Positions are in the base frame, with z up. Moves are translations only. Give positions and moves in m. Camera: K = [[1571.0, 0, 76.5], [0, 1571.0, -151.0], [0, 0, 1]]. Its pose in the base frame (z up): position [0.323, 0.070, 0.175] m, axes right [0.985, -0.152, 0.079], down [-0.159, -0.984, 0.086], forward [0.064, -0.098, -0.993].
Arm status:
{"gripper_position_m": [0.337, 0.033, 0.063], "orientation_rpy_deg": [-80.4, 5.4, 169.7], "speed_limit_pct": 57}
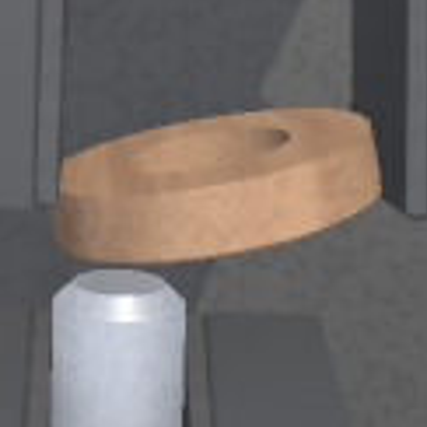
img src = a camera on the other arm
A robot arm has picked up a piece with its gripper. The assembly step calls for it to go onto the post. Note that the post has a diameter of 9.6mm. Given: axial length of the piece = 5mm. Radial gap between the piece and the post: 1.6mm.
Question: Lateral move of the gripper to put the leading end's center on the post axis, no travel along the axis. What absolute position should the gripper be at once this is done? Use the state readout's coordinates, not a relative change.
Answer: [0.330, 0.035, 0.065]
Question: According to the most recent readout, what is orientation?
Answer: [-80.4, 5.4, 169.7]
